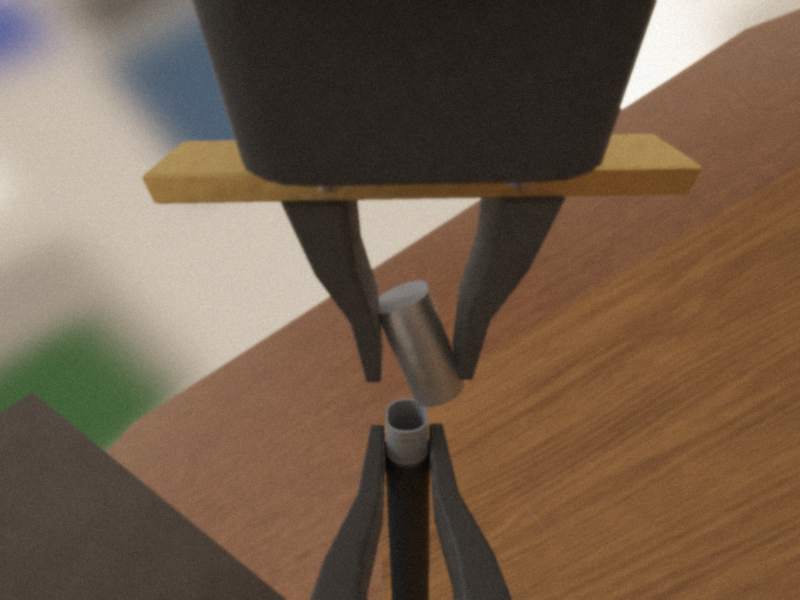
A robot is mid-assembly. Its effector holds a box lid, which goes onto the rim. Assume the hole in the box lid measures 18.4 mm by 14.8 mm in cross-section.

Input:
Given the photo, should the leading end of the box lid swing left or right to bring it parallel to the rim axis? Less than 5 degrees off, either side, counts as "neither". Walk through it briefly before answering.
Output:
Leading end at (438, 385)
30 mm back along its center line: (405, 306)
If it were straight, that would be at (439, 300)
The difference has a component of 34.3 px left
At about 3.34 px/mm, that's 34.3 / 3.34 = 10.3 mm
Its rear end leans asin(10.3 / 30) = 20° that way, so its leading end points right
=> left
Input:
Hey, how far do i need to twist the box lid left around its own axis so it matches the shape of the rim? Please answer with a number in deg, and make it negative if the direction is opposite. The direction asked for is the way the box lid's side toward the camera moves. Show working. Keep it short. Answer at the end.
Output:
Across its leading end, its midline runs from (414, 393) to (463, 377)
Matched to the rim, that would run from (414, 393) to (463, 377)
So it's rolled about 0°
=> 0
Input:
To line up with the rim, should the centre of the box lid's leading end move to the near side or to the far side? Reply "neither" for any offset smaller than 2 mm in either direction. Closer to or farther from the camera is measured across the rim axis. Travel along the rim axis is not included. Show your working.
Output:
Leading end at (438, 385), rim at (406, 414)
Gap along the axis ≈ 10.8 mm
Pushed straight on, it lands at (438, 413)
Its miss has a component of 1.6 px to the far side
Scale that way ≈ 1.91 px/mm
Offset = 1.6 / 1.91 = 0.8 mm
=> neither
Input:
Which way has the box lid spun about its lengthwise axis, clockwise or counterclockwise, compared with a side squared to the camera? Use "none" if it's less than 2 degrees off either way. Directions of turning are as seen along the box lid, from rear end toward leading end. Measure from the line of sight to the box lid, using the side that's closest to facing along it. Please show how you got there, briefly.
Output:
Across its leading end, its midline runs from (414, 393) to (463, 377)
Square to the camera, that would run from (414, 395) to (462, 375)
So it's rolled about 8° clockwise
=> clockwise
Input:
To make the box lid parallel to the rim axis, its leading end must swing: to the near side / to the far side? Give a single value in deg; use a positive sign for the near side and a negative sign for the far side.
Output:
1
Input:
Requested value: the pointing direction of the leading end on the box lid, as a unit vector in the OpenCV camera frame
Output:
[0.36, 0.87, 0.34]
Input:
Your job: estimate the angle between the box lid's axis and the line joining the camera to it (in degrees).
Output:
56 degrees
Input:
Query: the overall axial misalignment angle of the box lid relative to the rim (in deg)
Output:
20 degrees
